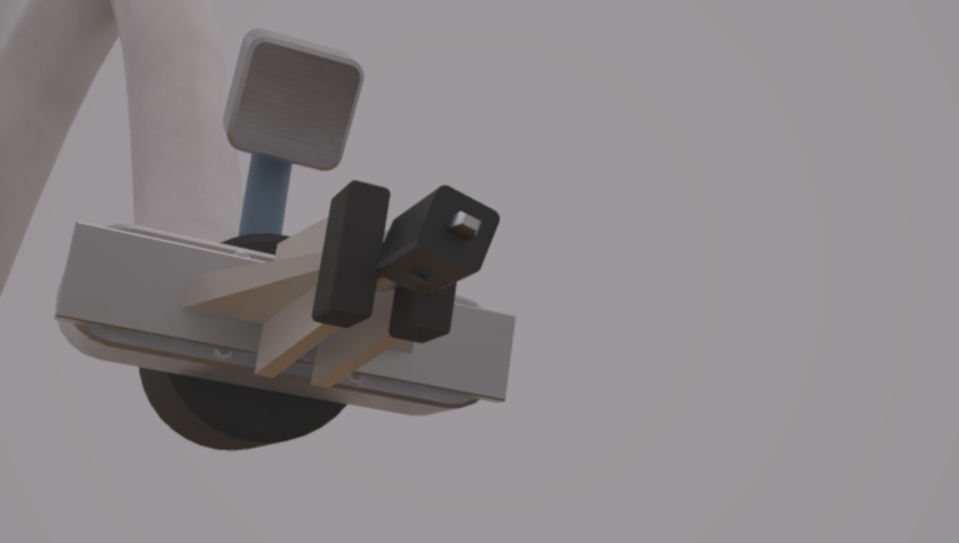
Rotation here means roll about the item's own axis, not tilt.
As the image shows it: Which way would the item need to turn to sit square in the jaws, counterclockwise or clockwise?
Counterclockwise
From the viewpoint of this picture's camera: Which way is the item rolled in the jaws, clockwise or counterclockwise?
Clockwise
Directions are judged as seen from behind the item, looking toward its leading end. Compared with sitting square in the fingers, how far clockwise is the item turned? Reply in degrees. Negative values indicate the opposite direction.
-14
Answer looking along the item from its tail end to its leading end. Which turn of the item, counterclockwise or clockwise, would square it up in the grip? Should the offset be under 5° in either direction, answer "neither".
Clockwise
